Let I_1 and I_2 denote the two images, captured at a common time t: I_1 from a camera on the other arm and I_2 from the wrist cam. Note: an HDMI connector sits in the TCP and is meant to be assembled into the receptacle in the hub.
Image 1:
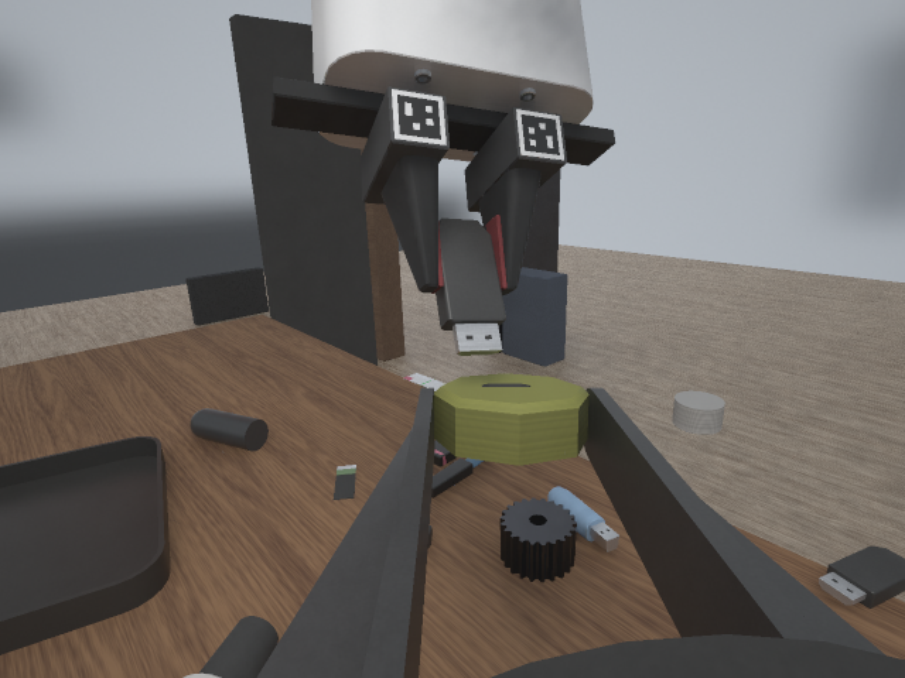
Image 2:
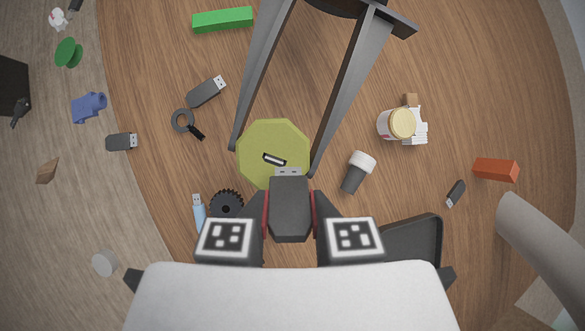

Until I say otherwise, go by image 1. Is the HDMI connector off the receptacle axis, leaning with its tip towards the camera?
yes
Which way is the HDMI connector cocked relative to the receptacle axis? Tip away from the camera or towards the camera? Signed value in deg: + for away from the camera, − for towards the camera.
-24
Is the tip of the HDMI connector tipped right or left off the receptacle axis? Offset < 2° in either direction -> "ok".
right
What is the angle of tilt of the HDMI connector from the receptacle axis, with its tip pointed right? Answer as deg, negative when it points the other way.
10
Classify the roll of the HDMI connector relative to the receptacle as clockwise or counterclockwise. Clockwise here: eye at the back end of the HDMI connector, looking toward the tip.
counterclockwise
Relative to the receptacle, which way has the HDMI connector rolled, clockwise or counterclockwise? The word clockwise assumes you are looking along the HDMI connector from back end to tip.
counterclockwise
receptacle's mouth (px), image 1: (505, 385)
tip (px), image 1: (478, 353)
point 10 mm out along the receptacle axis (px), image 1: (506, 352)
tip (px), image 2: (288, 169)
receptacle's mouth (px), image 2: (274, 160)
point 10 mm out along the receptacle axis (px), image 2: (273, 164)
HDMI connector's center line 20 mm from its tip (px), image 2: (288, 196)
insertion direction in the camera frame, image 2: [-0.05, -0.24, 0.97]
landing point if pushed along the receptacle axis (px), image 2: (287, 165)
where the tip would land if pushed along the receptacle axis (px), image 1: (478, 385)
